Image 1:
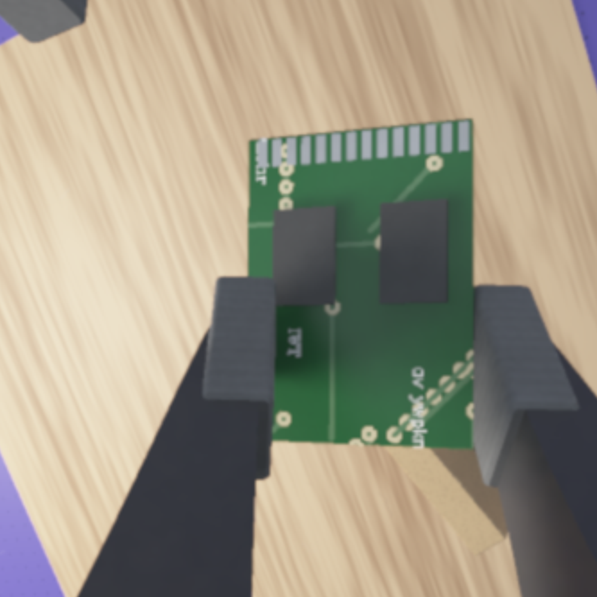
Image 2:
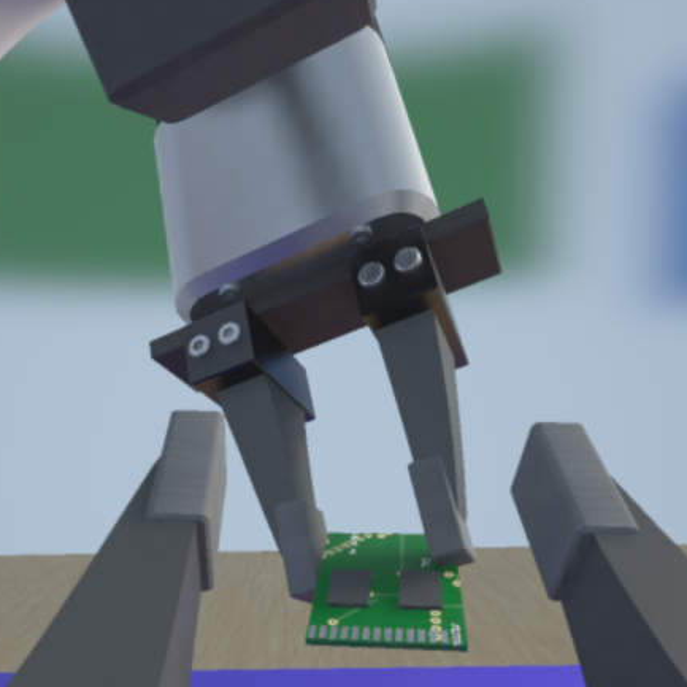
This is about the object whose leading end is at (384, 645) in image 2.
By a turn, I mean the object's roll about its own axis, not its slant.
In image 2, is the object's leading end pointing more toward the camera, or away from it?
Toward

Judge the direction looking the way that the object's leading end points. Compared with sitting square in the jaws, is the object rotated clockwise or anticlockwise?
Anticlockwise
